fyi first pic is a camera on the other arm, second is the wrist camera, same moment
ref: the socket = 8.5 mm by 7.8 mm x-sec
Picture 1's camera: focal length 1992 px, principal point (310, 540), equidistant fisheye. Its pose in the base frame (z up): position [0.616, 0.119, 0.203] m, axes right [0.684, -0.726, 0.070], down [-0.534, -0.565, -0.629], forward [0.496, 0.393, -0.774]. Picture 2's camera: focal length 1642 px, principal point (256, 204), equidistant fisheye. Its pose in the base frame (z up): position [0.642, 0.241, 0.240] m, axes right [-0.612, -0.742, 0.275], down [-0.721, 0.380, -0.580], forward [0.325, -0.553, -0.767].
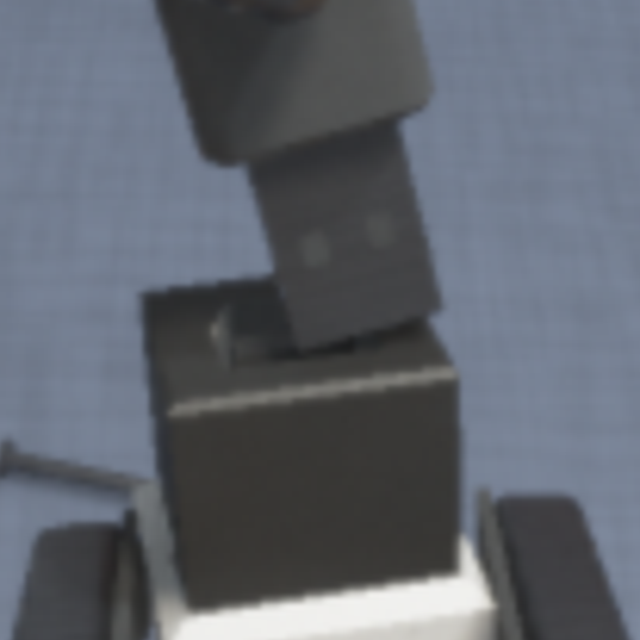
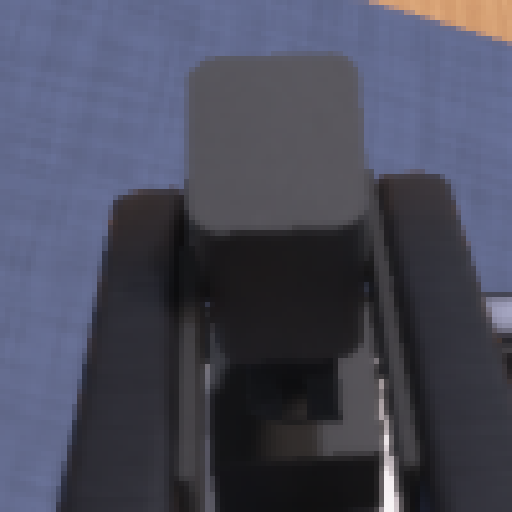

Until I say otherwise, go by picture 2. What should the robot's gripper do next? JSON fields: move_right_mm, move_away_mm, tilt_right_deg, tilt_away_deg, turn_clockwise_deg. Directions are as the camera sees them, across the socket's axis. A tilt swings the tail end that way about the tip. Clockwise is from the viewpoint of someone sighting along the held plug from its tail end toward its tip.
{"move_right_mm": -0.2, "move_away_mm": -3.9, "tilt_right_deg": 1, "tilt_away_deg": 11, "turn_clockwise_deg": -2}

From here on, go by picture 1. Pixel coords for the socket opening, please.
(291, 326)

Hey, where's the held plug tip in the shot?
(360, 305)

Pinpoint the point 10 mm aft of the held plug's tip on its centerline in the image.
(317, 140)

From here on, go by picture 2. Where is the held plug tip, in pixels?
(291, 333)

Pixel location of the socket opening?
(292, 378)

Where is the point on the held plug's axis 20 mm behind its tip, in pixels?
(284, 253)

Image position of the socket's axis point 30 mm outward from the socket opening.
(281, 183)

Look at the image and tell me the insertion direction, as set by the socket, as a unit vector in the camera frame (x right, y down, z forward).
[0.05, 0.54, 0.84]

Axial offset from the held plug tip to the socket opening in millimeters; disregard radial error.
1 mm

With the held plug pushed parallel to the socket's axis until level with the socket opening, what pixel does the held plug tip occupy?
(292, 338)

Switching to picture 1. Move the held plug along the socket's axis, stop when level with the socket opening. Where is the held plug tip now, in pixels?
(361, 319)

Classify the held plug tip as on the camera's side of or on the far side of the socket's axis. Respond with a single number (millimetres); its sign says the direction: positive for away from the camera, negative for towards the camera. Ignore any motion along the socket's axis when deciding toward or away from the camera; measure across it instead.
0

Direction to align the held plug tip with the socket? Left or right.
left
